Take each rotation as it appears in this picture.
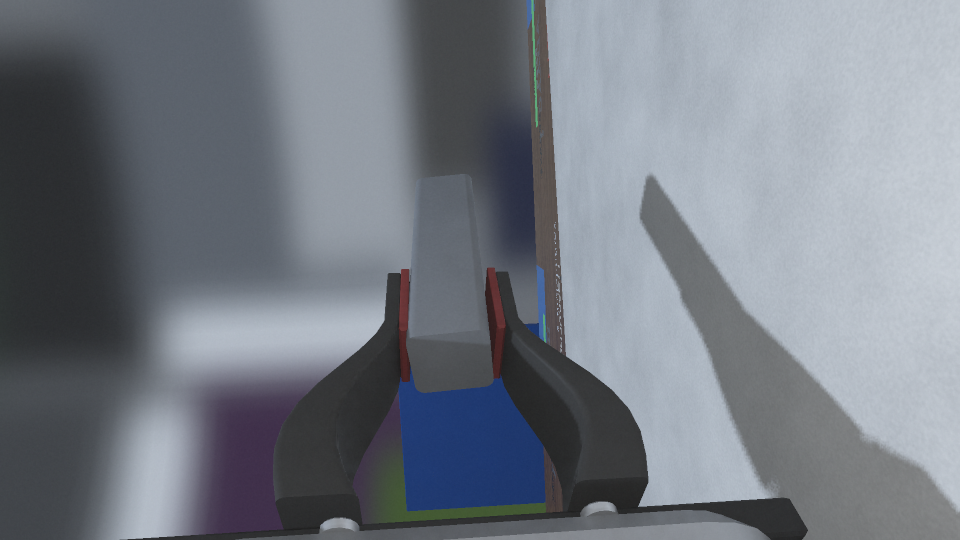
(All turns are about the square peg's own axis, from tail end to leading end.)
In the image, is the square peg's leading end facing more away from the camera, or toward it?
away
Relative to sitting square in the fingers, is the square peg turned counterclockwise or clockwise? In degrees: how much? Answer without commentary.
counterclockwise, 7.4°
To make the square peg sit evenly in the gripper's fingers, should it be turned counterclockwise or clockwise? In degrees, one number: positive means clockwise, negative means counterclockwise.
7.4
